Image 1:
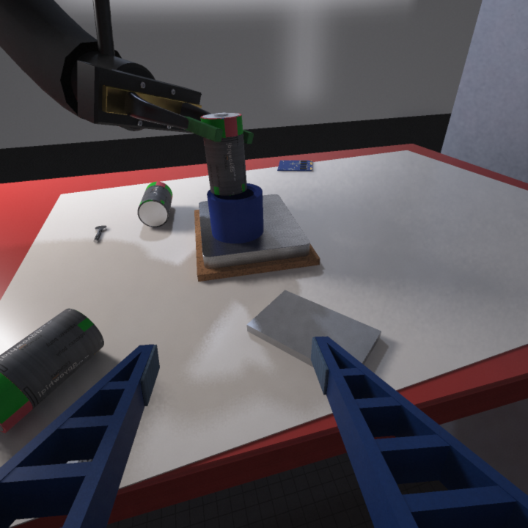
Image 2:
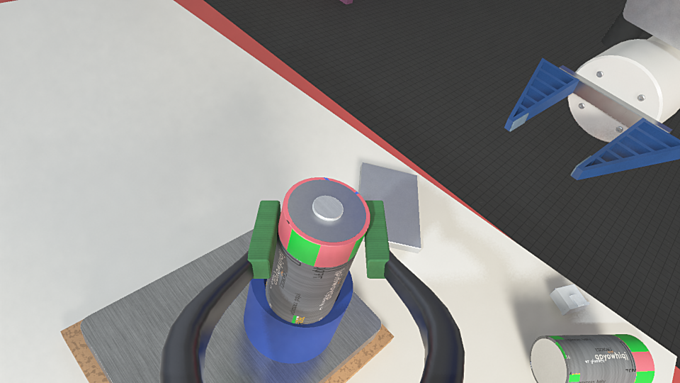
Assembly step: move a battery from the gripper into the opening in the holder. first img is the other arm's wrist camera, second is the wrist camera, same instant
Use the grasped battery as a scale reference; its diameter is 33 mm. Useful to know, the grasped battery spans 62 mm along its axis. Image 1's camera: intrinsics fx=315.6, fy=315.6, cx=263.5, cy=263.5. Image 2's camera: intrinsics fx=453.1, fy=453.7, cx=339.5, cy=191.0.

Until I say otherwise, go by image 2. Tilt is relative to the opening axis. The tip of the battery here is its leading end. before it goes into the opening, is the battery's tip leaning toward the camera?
no
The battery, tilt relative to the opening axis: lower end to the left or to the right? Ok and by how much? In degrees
0°
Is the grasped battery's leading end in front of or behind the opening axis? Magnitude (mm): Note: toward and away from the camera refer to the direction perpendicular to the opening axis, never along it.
7 mm in front
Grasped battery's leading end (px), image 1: x=228, y=189
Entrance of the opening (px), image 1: x=234, y=191
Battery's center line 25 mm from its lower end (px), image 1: x=226, y=161
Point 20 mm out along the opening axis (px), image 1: x=233, y=169
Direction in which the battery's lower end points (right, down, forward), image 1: [0.04, 0.85, 0.53]
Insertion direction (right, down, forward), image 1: [0.03, 0.83, 0.55]
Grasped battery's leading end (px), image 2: x=300, y=291
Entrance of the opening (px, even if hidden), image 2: x=303, y=279
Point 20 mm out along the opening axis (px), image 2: x=311, y=255
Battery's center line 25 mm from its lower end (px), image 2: x=310, y=262
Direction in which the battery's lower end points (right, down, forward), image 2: [-0.22, 0.66, 0.72]
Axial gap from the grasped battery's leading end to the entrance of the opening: 1 mm
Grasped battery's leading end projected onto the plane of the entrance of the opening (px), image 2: x=300, y=292
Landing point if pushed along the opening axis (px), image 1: x=229, y=190
